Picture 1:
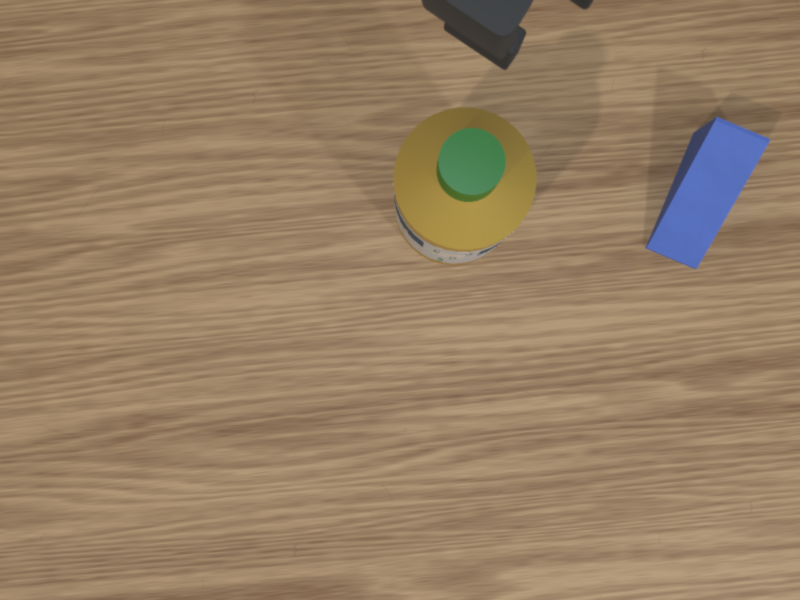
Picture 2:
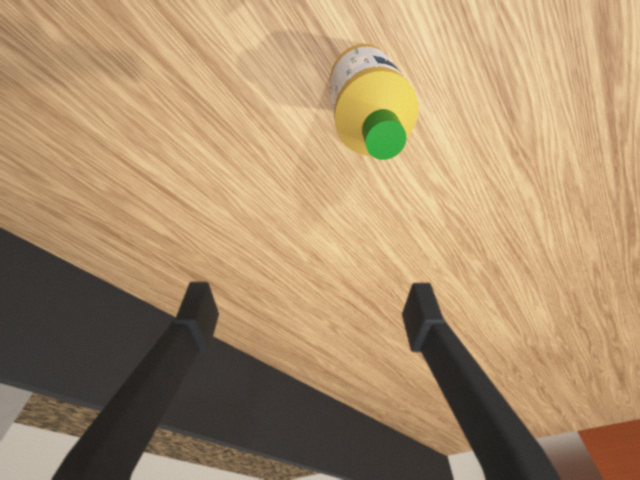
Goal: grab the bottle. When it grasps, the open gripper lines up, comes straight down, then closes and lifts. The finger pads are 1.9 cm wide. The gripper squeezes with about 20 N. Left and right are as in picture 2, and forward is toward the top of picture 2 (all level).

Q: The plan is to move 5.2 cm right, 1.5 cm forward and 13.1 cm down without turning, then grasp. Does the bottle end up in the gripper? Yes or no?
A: Yes

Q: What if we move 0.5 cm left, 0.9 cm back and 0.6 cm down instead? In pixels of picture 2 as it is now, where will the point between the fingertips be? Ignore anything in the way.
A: (300, 299)

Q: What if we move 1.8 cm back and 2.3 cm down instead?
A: (312, 283)

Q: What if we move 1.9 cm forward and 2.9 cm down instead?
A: (310, 218)

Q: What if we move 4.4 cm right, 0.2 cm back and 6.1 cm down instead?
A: (389, 212)

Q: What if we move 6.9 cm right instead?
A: (480, 296)

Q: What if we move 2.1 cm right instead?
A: (361, 298)

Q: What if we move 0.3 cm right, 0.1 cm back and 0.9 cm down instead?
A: (317, 283)
